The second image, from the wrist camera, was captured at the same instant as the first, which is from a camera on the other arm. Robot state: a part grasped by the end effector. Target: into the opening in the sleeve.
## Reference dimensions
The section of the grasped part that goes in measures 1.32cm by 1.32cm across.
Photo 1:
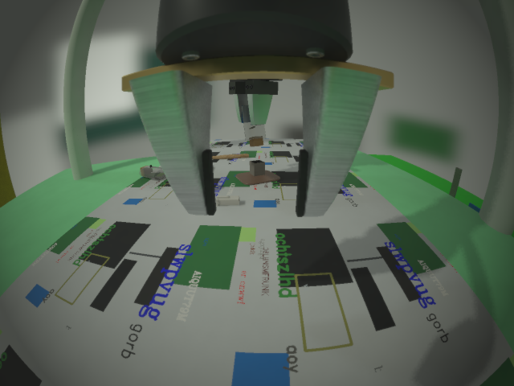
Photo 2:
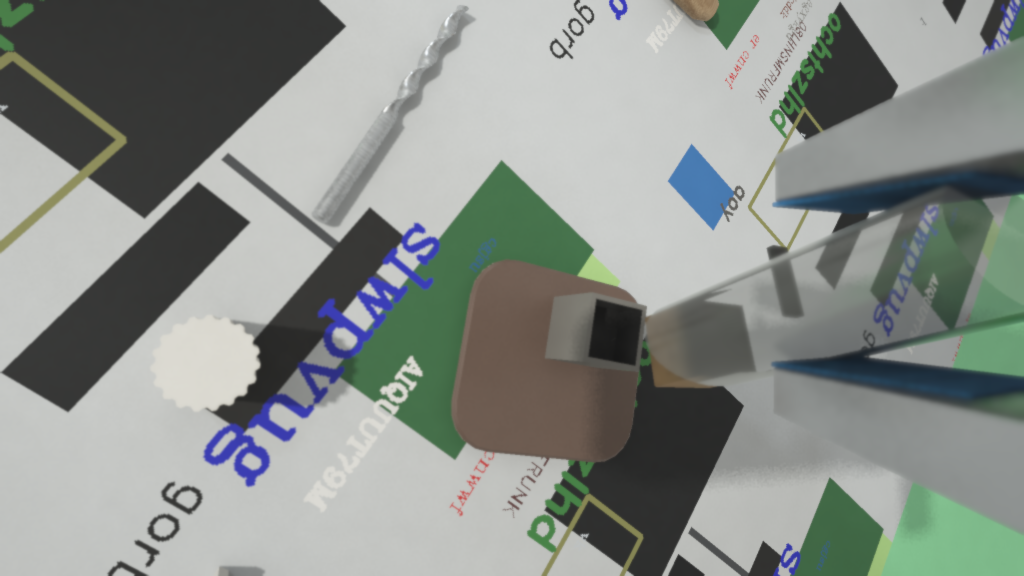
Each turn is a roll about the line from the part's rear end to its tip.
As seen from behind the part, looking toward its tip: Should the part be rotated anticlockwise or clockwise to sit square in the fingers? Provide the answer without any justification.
anticlockwise
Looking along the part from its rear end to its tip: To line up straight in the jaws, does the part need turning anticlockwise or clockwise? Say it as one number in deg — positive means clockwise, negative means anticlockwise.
-6
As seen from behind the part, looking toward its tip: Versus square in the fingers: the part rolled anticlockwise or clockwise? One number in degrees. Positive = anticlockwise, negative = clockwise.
-6
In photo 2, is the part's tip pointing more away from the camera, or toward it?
away
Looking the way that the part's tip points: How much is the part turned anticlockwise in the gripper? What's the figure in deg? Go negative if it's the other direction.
-6
